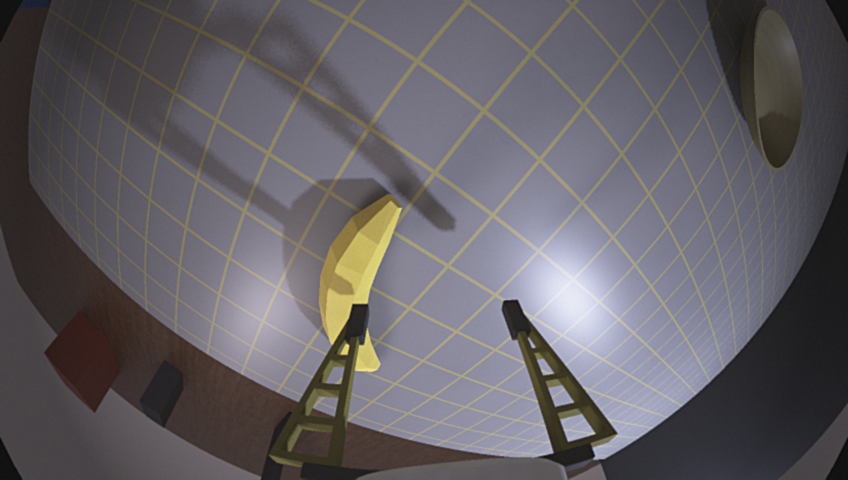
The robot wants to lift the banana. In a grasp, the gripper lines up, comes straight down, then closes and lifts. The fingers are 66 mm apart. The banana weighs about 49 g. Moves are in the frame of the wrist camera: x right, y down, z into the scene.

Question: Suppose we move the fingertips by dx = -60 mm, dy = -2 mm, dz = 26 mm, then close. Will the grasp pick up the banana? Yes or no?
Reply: Yes

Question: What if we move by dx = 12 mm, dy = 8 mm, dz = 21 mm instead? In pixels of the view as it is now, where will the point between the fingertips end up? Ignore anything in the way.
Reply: (456, 313)

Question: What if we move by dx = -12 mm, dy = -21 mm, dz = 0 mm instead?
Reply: (411, 265)
